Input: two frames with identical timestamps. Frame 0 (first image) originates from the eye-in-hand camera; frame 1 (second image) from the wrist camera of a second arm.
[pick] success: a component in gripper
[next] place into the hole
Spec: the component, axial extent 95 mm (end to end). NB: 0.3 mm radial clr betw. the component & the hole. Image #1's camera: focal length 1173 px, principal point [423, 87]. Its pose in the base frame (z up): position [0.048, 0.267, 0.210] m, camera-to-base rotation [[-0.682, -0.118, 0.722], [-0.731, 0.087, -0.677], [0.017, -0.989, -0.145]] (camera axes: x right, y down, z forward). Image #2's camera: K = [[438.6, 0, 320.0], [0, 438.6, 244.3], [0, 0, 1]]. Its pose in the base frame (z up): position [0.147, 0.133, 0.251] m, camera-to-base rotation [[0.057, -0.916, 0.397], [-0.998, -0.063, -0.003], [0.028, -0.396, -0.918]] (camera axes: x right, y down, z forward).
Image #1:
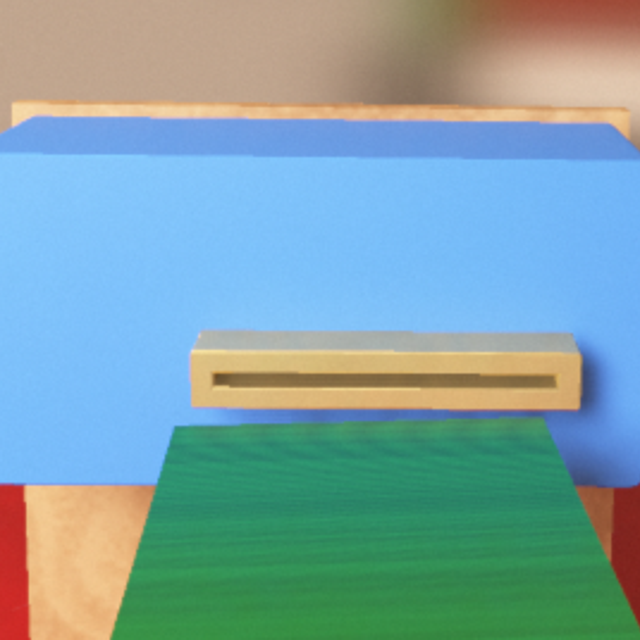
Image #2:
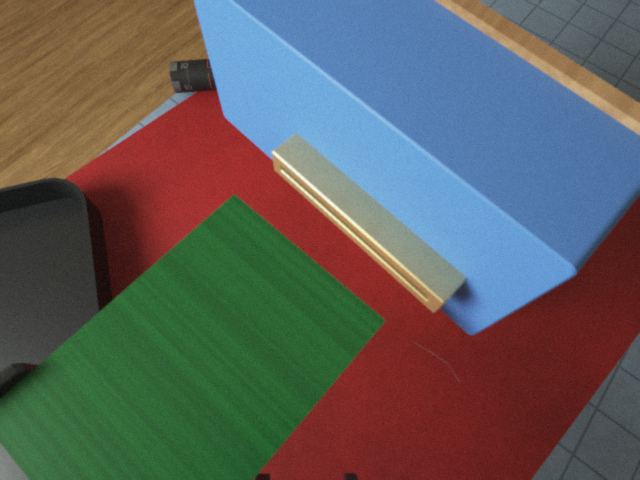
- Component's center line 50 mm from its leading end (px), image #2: [189, 372]
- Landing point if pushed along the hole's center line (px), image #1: [363, 391]

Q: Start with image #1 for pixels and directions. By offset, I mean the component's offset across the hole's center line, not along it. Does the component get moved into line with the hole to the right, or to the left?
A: right

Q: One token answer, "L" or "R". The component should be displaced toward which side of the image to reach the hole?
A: R

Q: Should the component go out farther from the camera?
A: No
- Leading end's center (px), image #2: [305, 254]
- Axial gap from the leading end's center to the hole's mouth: 16 mm
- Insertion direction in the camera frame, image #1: [-0.02, -0.15, 0.99]

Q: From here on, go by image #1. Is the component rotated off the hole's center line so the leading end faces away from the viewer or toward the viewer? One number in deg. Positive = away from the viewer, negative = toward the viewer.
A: 1

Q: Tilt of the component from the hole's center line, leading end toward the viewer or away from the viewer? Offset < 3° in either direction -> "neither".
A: neither
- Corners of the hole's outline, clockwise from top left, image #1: [213, 372], [559, 375], [558, 389], [213, 387]

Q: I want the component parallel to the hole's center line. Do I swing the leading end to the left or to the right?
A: Right
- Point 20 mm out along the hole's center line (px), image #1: [385, 426]
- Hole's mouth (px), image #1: [386, 381]
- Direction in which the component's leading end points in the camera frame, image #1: [-0.09, -0.13, 0.99]

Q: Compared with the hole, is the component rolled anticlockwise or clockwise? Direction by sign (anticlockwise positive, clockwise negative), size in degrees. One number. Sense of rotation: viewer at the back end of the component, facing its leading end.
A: 0
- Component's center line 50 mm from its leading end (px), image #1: [372, 577]
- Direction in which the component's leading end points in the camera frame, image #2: [0.66, -0.67, 0.33]
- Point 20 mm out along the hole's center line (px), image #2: [306, 269]
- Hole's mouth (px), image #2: [350, 229]
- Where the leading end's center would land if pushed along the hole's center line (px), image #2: [339, 223]
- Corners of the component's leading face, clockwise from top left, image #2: [235, 194], [384, 319], [383, 320], [236, 197]
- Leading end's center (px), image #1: [361, 427]
